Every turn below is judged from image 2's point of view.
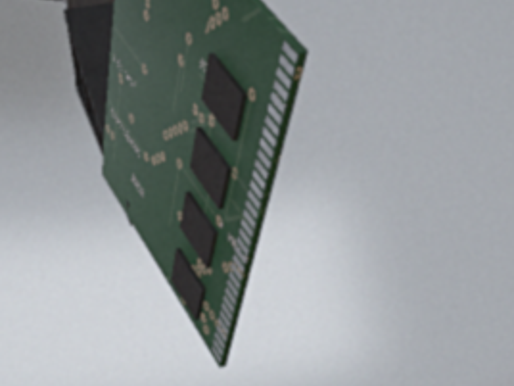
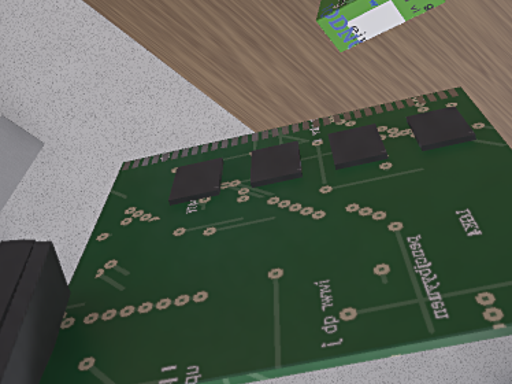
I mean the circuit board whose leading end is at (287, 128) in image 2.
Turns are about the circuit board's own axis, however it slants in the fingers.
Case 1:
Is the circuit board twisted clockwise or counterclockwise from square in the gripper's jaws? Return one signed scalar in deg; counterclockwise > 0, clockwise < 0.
+11
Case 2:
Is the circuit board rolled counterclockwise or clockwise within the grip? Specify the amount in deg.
Counterclockwise, 11 deg
